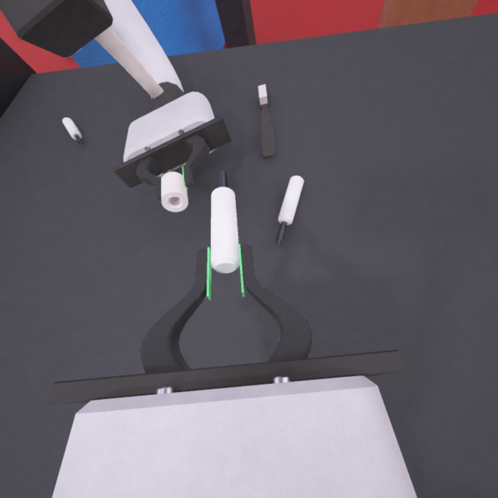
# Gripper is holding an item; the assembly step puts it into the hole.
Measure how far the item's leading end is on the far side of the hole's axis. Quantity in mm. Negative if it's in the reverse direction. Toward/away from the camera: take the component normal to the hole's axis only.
-26.6
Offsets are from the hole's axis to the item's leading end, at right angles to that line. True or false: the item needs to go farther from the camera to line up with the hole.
True
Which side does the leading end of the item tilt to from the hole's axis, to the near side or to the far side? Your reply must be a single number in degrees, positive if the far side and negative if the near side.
-3
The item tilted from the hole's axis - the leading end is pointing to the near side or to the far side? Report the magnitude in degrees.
3° to the near side
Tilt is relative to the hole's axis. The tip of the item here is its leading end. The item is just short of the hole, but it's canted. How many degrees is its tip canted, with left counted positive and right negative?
-8°
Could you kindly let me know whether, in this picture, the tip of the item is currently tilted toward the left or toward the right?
The tip is tilted toward the right.
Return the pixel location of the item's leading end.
(222, 167)
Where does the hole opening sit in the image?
(175, 202)
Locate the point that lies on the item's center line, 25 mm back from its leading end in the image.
(223, 193)
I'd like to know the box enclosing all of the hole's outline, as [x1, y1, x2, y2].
[169, 198, 180, 206]
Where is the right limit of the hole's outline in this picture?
(180, 201)
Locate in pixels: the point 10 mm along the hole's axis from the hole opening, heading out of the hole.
(175, 211)
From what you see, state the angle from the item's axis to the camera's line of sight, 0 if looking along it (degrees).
35
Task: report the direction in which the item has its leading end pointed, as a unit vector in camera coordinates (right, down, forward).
[-0.08, -0.83, 0.55]
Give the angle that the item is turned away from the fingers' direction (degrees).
0
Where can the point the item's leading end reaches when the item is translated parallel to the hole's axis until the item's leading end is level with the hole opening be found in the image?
(221, 165)
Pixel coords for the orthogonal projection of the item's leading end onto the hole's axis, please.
(175, 204)
